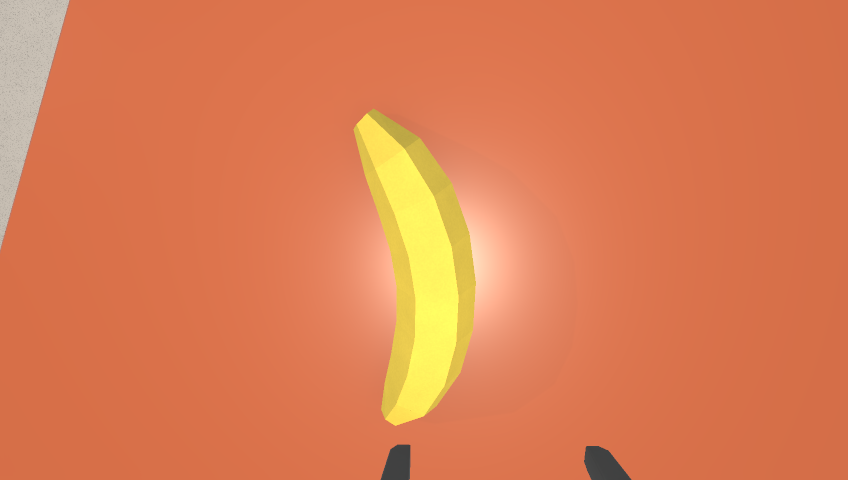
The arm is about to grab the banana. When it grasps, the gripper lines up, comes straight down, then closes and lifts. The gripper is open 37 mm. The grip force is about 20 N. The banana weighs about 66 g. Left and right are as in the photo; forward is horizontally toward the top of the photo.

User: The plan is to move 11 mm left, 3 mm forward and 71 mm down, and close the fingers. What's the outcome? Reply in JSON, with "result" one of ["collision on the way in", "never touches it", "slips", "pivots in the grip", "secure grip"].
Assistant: {"result": "never touches it"}

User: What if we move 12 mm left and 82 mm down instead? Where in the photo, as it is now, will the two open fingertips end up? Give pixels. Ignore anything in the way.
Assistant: [387, 302] and [481, 302]
